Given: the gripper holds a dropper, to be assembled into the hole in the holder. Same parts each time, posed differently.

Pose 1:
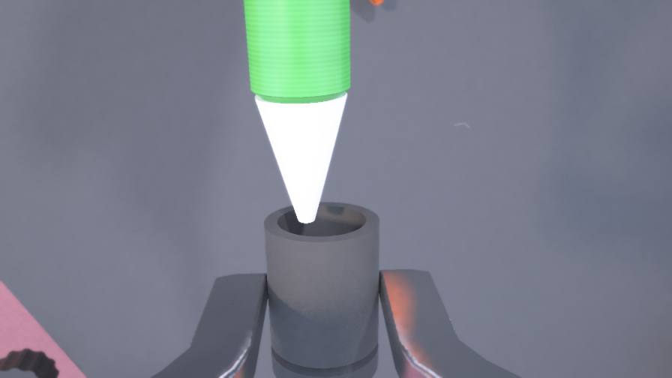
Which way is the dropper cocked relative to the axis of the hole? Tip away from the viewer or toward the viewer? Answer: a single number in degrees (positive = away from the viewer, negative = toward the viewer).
5

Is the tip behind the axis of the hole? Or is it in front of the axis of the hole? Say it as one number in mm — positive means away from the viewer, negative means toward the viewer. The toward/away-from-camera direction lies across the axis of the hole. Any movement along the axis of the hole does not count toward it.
0
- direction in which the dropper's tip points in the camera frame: [0.02, 0.93, 0.37]

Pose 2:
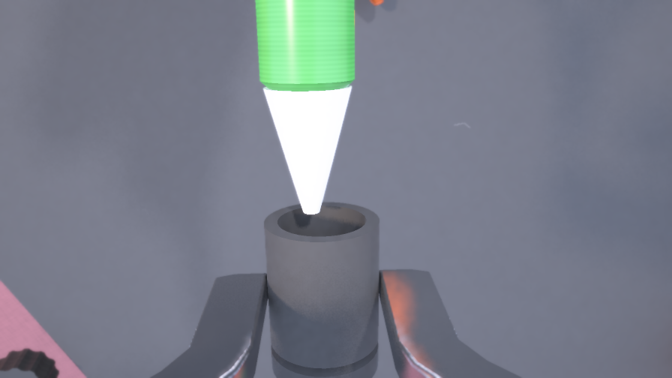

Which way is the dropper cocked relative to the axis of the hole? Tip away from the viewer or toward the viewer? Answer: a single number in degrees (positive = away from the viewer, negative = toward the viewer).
0

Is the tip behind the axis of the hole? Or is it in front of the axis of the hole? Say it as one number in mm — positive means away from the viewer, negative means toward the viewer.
1
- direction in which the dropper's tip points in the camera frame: [0.01, 0.96, 0.29]

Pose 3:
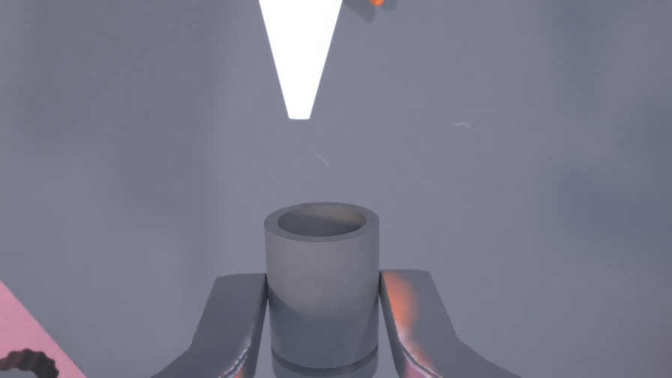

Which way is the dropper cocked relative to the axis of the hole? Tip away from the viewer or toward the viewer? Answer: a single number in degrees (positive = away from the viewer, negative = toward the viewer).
-14

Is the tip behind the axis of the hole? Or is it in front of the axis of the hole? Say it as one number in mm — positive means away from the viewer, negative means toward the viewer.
-6
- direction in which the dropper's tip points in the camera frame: [-0.01, 1.00, 0.04]

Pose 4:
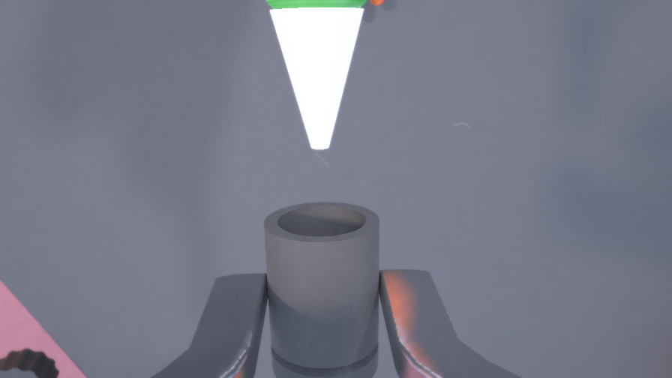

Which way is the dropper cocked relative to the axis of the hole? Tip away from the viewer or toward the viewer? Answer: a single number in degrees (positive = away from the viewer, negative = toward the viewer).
0

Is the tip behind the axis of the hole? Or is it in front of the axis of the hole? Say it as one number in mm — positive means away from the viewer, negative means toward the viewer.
0
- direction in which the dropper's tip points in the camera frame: [0.01, 0.96, 0.29]

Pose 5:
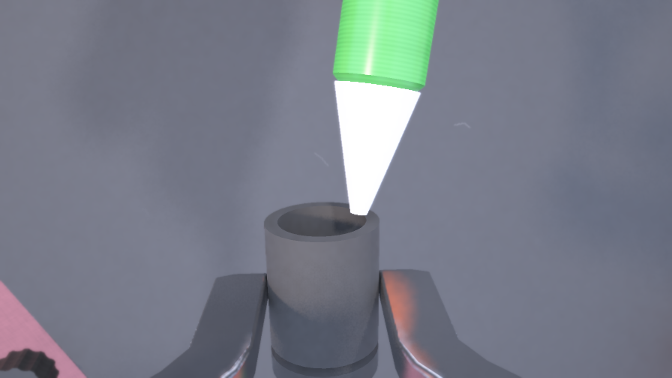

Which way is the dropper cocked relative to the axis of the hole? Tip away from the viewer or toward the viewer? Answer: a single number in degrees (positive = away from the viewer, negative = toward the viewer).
-9

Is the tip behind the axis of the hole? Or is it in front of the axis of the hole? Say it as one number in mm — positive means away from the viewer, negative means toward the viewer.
0
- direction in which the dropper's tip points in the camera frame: [-0.14, 0.98, 0.14]

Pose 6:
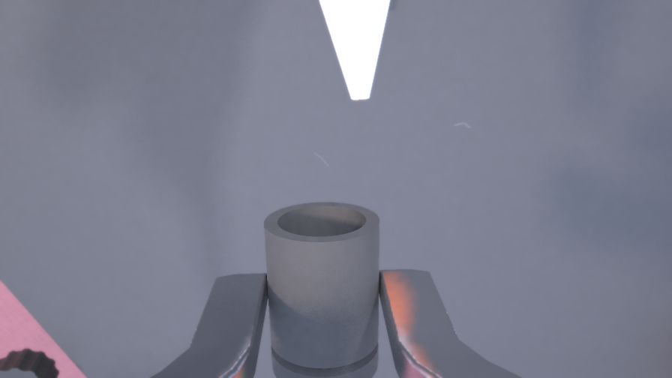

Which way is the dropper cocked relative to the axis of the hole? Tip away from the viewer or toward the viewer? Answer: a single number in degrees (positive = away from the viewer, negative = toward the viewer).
-2

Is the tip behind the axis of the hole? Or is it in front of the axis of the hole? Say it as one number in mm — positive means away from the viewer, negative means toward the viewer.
2
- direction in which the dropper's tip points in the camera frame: [0.06, 0.97, 0.25]

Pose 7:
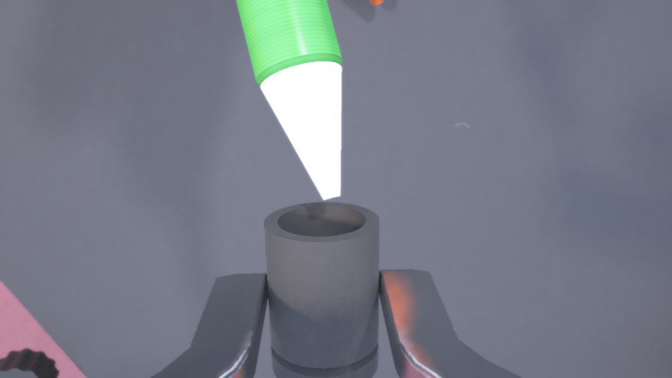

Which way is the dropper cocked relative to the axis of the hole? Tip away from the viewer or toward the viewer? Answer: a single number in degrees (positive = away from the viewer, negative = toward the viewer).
-22

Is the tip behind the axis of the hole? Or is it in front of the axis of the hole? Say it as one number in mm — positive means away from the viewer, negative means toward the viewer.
0
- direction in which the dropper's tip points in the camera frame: [0.25, 0.97, -0.08]

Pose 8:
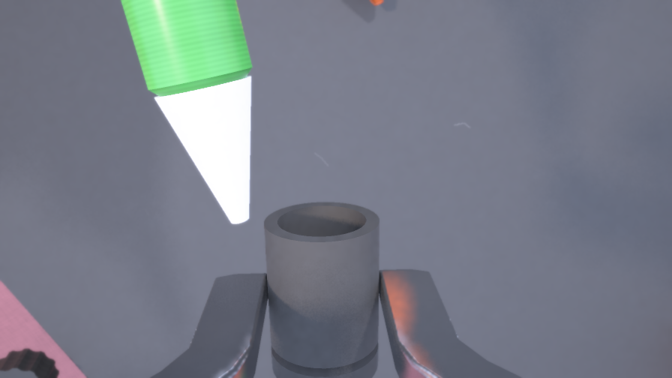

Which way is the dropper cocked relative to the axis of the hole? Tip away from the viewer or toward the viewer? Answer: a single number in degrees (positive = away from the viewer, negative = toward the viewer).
-1

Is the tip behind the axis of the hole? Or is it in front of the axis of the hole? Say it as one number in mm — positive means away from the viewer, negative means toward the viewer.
-4
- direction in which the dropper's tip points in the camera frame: [0.20, 0.94, 0.28]
